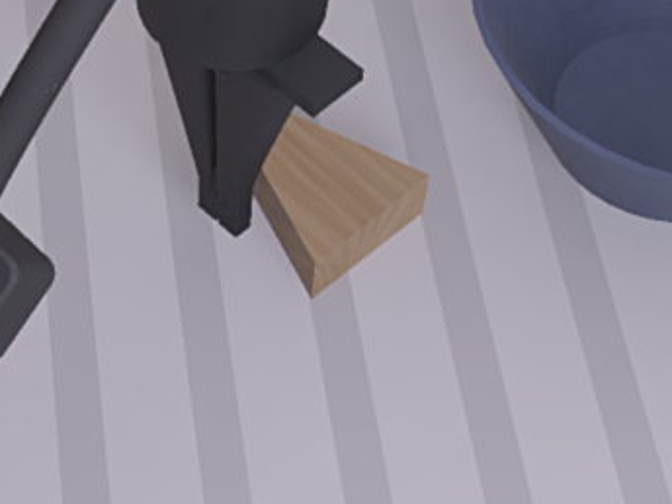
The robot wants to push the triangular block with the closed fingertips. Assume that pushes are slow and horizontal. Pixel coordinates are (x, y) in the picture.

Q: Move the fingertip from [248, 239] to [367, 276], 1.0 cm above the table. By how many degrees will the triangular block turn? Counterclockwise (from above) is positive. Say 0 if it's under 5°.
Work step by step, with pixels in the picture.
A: In the picture, it goes mostly right.
The center of mass is at [315, 188].
The push's line passes below the center of mass.
Pushing right, below the center of mass, turns it counterclockwise.
Answer: 28
